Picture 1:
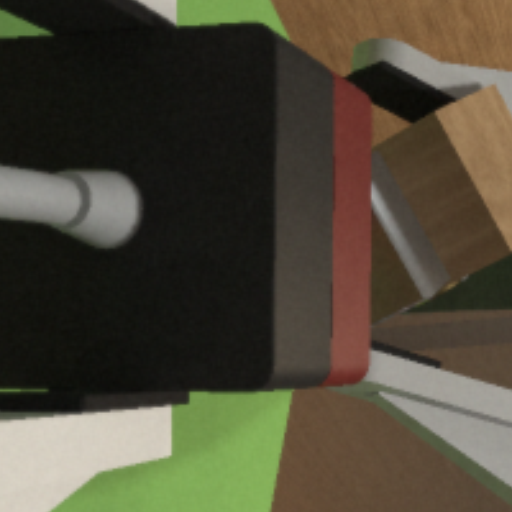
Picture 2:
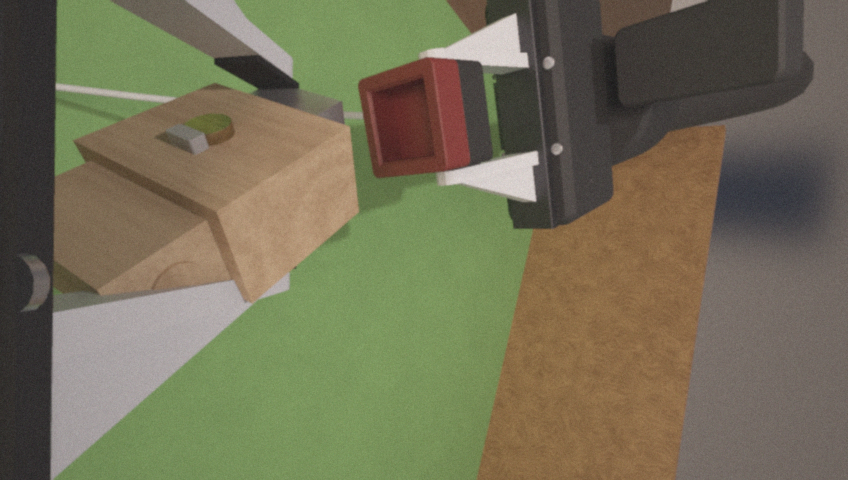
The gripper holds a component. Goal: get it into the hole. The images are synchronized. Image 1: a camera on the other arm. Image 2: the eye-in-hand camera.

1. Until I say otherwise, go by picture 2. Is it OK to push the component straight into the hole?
Not yet. Swing the component's back end 19.6 deg toward the top of the picture and 4.5 deg away from the viewer, pivoting on its tip. Twist it 25.5 deg anticlockwise, as seen from its back end. Shift the component 0.7 mm toward the viewer. Then push it straight in.
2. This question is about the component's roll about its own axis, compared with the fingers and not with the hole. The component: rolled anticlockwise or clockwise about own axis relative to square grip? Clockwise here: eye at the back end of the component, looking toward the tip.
Clockwise
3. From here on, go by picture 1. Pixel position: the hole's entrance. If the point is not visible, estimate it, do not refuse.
[234, 238]
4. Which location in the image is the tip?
[329, 265]
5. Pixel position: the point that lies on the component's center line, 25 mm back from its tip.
[392, 221]
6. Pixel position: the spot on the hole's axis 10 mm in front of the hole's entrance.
[273, 247]
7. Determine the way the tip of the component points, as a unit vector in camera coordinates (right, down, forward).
[-0.25, 0.32, -0.91]
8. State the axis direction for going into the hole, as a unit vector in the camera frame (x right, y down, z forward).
[-0.22, -0.02, -0.97]
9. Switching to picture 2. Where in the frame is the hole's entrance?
[399, 123]
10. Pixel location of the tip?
[316, 129]
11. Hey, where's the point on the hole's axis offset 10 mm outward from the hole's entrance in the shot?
[374, 125]
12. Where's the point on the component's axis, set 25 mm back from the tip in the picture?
[233, 178]
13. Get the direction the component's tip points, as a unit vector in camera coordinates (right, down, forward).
[0.52, -0.56, 0.65]
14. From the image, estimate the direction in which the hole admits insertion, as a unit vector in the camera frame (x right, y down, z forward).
[0.64, -0.24, 0.73]
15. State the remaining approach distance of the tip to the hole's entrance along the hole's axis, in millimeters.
28.9 mm
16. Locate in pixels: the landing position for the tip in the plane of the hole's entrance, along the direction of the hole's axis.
[397, 121]
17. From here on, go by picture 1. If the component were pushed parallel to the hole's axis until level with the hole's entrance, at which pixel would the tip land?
[228, 243]
